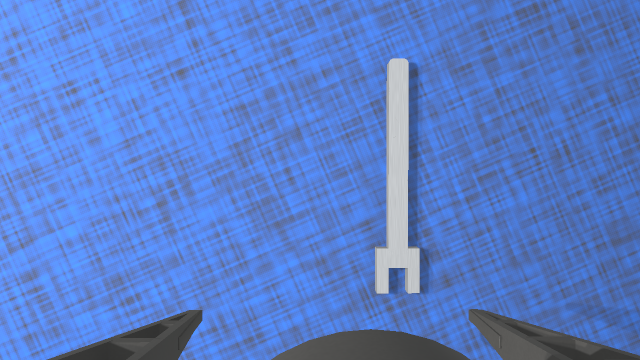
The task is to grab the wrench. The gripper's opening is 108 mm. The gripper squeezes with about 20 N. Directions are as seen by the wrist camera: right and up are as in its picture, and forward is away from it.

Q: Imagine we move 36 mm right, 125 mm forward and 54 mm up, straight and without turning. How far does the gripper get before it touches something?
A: All the way

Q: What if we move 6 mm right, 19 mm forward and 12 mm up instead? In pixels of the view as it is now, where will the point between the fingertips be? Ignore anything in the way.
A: (348, 274)

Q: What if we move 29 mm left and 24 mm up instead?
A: (265, 255)
